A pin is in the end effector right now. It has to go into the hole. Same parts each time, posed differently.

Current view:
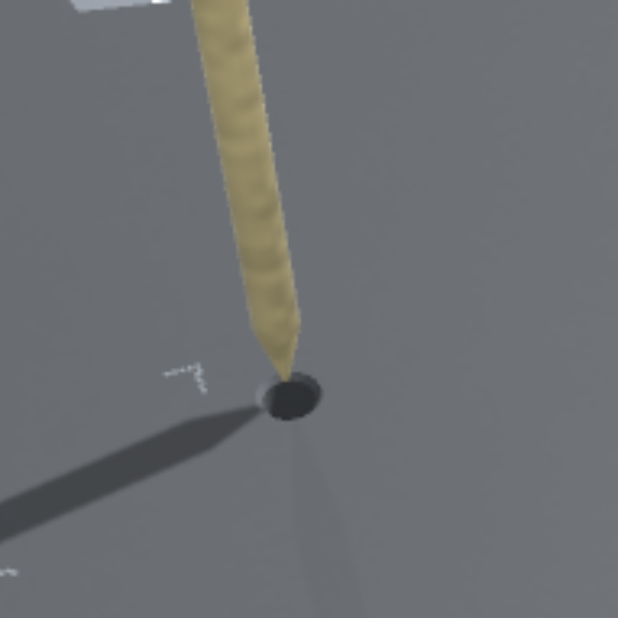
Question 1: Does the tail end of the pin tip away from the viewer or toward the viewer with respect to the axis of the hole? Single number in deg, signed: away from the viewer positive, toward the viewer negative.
0
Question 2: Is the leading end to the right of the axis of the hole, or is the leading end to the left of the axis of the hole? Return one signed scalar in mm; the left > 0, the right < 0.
0
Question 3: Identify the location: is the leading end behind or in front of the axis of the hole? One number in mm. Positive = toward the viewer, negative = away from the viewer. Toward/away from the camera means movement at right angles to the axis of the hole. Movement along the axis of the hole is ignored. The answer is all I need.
0
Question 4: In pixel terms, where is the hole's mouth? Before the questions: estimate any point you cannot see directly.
[288, 395]
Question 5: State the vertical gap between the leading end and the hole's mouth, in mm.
1 mm

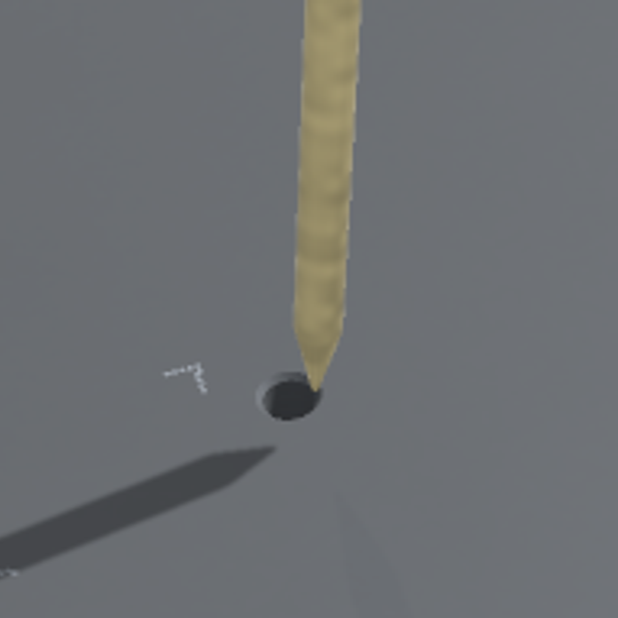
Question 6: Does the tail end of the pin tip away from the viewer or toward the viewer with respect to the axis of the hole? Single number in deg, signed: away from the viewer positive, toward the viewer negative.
7
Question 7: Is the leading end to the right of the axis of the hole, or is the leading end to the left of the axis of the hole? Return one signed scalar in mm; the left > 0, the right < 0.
-1
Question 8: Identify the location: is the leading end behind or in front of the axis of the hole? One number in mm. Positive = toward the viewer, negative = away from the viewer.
3
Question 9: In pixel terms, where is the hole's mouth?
[288, 395]
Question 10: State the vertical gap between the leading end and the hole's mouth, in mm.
3 mm

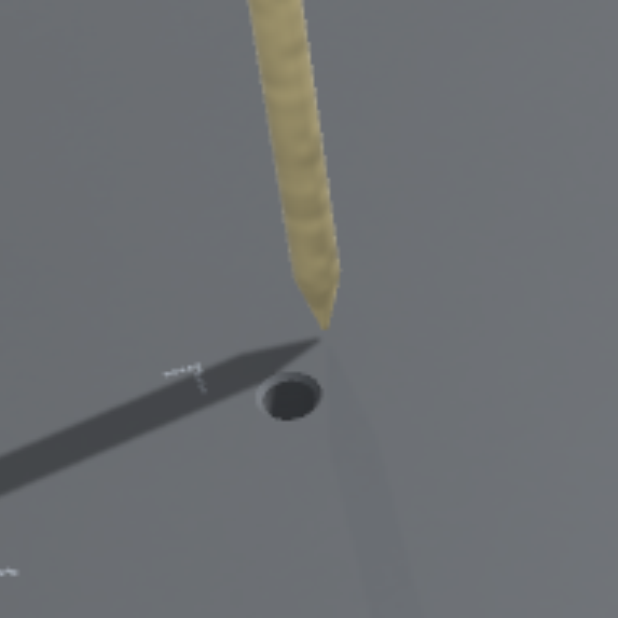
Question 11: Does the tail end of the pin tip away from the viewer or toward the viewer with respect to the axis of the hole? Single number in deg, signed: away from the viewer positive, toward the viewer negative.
0
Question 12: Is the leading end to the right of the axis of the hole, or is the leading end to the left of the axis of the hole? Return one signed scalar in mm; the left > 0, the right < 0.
-3
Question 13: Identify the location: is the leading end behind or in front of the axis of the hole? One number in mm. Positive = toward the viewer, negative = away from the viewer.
-4
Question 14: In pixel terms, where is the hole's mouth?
[288, 395]
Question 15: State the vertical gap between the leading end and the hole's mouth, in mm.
1 mm

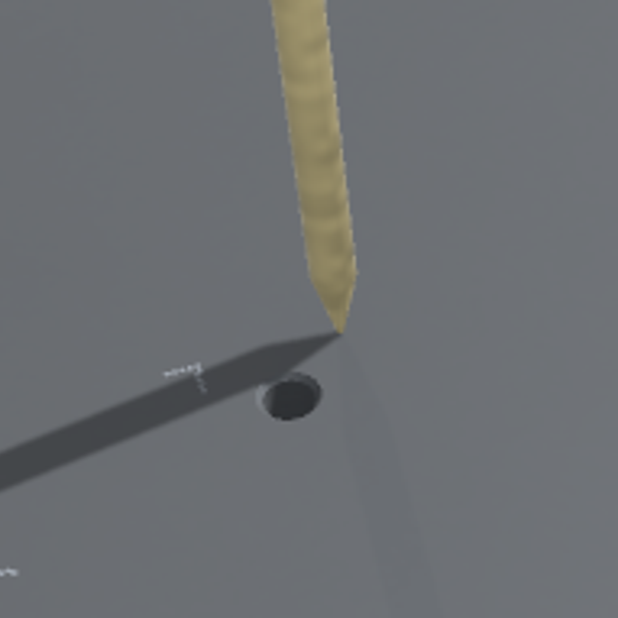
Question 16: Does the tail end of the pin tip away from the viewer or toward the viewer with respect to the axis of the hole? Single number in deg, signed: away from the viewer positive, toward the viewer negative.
2
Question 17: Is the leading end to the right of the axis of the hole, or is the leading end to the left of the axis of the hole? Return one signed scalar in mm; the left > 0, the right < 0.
-3
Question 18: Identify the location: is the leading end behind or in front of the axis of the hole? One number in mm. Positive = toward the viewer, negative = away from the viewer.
-4
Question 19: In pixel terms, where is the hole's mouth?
[288, 395]
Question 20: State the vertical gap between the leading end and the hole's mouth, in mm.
0 mm

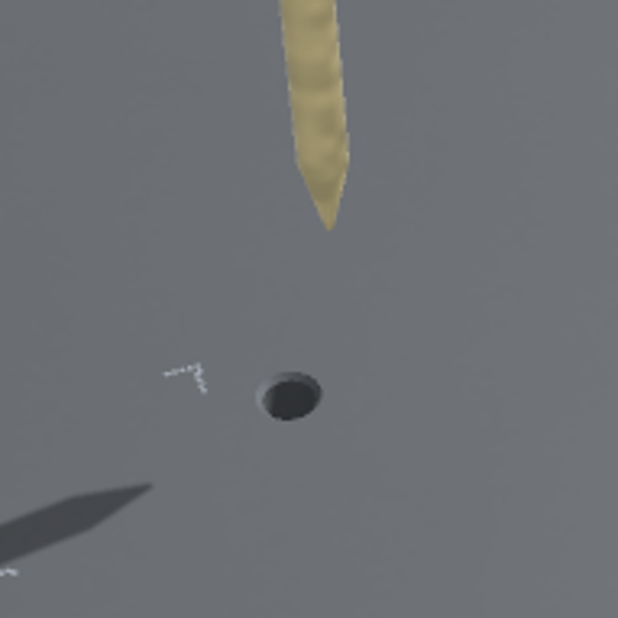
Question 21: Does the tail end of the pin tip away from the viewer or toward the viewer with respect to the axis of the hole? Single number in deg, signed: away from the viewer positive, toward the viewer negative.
5
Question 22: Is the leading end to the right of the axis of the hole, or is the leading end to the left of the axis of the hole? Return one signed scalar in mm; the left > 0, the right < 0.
-3
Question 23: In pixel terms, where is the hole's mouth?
[288, 395]
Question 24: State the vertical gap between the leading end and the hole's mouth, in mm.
11 mm

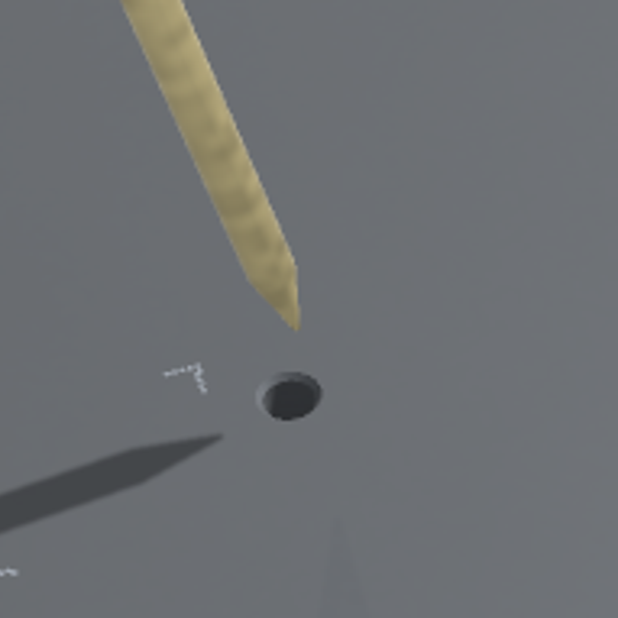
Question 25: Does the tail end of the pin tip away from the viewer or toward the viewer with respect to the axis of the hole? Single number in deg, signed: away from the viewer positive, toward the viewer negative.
3
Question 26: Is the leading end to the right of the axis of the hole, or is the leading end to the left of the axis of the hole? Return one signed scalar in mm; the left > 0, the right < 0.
-1
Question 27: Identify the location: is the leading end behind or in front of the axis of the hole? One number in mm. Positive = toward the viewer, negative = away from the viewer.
0
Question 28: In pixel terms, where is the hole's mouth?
[288, 395]
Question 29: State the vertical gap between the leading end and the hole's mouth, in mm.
5 mm

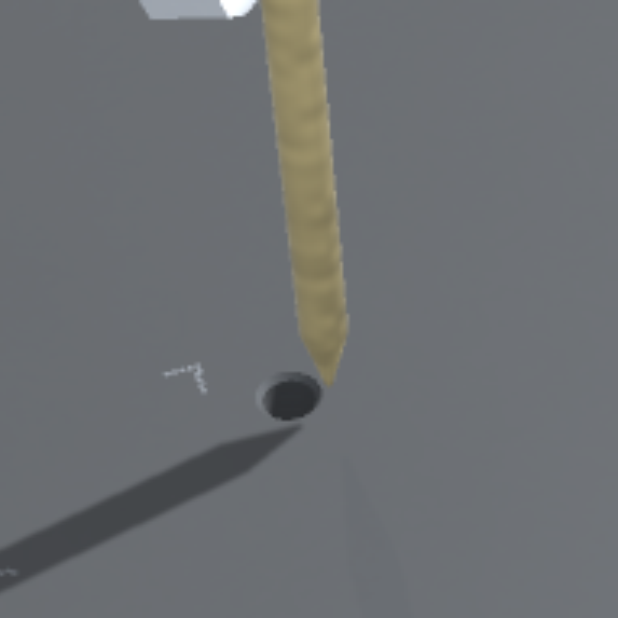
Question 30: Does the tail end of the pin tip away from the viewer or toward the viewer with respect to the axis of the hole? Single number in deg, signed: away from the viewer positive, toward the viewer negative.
-2
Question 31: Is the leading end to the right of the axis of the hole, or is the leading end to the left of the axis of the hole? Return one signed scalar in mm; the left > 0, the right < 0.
-2
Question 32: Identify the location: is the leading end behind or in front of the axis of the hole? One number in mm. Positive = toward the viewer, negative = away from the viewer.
2
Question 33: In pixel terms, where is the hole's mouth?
[288, 395]
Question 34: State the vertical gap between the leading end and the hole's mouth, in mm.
2 mm
